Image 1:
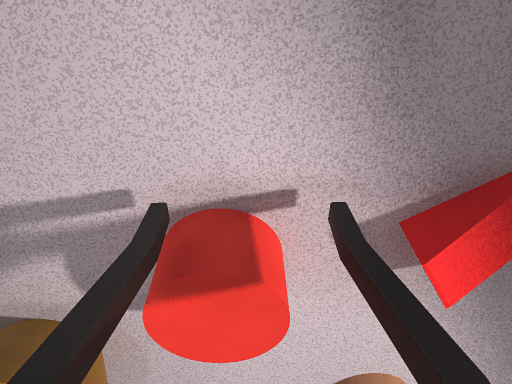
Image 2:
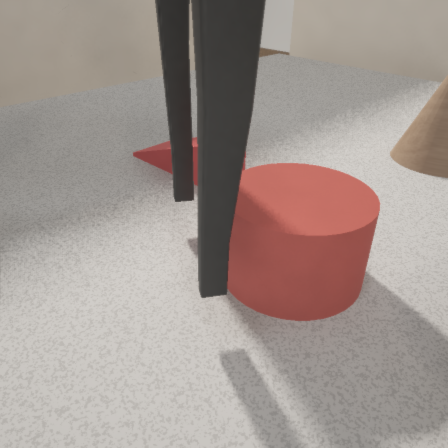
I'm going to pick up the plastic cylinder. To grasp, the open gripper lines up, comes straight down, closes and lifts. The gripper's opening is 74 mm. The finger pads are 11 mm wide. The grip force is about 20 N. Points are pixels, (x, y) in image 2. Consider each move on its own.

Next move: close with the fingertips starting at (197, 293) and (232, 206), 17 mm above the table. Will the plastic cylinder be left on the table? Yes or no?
Yes

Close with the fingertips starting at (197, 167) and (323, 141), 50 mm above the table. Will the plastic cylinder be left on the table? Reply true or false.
true

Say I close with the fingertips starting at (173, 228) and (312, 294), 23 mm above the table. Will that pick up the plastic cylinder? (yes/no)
no

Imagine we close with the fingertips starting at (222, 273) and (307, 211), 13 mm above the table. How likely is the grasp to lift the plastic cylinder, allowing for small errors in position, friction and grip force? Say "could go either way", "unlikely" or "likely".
likely

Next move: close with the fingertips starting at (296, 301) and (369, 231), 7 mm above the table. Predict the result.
A finger hits the plastic cylinder on the way in.

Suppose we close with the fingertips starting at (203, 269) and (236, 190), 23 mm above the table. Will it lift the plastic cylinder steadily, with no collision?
No

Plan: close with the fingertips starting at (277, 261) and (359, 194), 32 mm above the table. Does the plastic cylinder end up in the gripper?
Yes

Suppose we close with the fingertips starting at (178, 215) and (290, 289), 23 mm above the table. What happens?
A finger catches its edge, and pushes it aside.

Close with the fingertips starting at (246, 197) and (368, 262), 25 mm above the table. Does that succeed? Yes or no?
Yes

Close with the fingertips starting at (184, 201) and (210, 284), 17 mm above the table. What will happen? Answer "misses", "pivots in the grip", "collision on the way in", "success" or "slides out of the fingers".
misses
